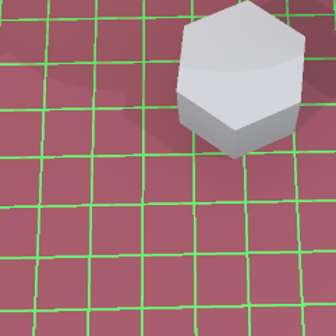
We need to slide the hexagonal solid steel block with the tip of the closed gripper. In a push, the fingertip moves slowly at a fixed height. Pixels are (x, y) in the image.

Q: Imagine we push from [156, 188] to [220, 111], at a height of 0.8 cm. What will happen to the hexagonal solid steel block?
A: It slides along with almost no turn.
